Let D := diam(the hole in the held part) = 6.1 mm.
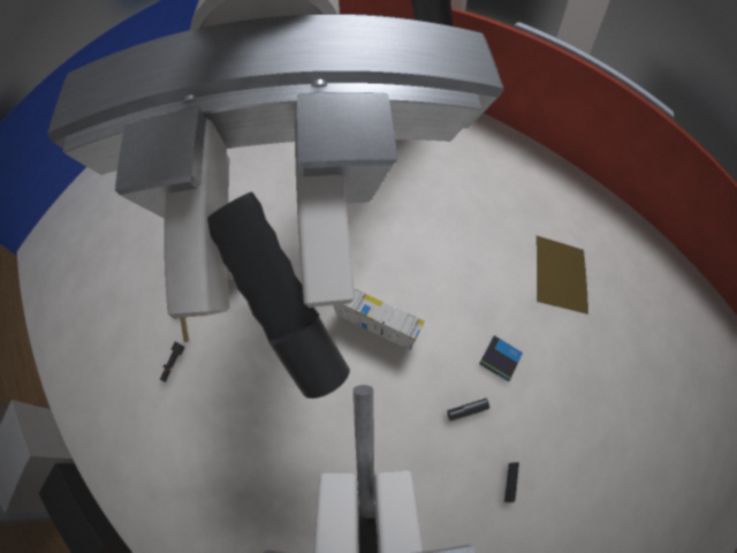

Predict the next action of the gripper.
Tilt the held part's rear end 25° right and 3° farther from the camera, pivoting on its leading end. Move the held part 10 mm right and 2 mm farther from the camera. Then slide it straight on.
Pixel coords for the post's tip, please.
(363, 389)
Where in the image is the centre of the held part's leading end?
(326, 381)
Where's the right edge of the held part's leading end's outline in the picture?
(350, 370)
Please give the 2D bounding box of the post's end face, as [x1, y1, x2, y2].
[352, 384, 373, 395]
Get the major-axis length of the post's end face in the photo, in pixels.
21
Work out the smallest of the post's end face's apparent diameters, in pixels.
10
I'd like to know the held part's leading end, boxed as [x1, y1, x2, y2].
[303, 364, 350, 399]
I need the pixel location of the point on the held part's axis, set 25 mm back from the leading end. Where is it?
(276, 299)
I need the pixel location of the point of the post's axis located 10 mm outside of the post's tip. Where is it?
(362, 356)
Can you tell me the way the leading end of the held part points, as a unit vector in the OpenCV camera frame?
[0.43, 0.87, 0.23]
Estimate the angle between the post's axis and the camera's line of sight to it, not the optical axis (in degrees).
60
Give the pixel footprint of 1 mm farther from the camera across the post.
1.8
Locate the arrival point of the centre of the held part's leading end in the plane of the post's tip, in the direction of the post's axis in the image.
(327, 394)
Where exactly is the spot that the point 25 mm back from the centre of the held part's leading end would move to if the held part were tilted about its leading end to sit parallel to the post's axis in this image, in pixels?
(320, 287)
